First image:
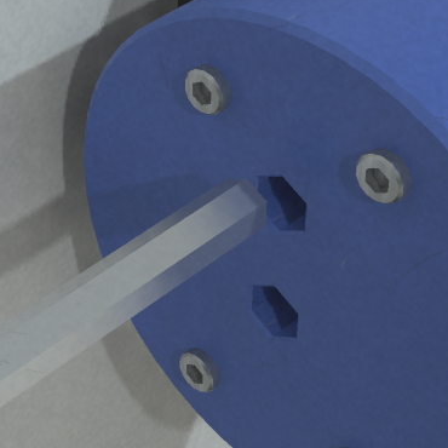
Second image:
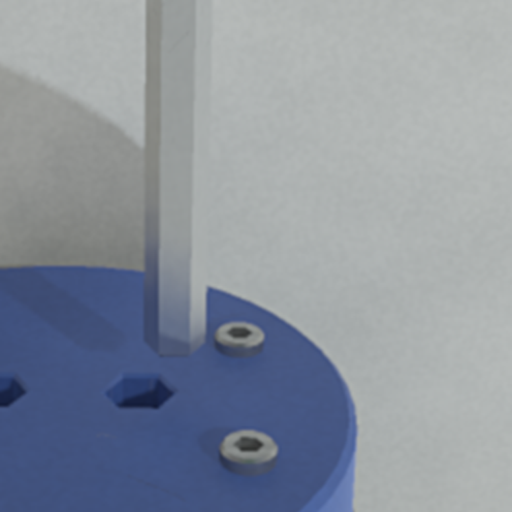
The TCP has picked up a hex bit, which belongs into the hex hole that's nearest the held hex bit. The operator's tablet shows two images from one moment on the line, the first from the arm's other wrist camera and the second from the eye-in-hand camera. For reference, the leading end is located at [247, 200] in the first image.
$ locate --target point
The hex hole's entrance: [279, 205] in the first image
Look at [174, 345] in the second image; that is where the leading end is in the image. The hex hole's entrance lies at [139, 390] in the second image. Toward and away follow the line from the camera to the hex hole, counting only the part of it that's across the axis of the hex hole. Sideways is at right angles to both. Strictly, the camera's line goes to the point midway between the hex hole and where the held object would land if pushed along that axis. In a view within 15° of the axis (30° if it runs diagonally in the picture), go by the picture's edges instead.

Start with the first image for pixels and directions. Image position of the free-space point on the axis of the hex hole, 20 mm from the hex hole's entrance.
[123, 305]
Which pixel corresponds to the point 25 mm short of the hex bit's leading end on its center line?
[45, 335]
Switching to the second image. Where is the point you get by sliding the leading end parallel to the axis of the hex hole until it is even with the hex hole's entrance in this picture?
[173, 391]
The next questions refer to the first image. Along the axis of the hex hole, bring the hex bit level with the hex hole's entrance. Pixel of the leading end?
[281, 179]
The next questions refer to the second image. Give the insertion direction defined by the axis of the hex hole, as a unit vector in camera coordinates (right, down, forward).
[-0.02, 0.95, 0.32]
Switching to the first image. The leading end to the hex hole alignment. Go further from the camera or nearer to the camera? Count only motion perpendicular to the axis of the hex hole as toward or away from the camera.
Further
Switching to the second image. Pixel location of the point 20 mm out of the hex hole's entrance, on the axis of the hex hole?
[140, 180]
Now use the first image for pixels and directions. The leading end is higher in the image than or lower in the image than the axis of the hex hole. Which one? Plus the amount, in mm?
Higher, 1.8 mm
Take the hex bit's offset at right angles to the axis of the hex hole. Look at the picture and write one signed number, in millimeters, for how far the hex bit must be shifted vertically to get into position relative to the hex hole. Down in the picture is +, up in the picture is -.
+1.8 mm
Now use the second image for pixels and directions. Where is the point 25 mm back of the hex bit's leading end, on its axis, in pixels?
[178, 74]
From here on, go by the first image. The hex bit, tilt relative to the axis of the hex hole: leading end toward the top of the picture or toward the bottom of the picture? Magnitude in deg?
Up, 1 degree
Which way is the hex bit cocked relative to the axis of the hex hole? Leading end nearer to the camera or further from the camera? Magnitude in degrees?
Further, 1 degree
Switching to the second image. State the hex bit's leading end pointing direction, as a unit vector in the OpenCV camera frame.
[-0.02, 0.94, 0.34]
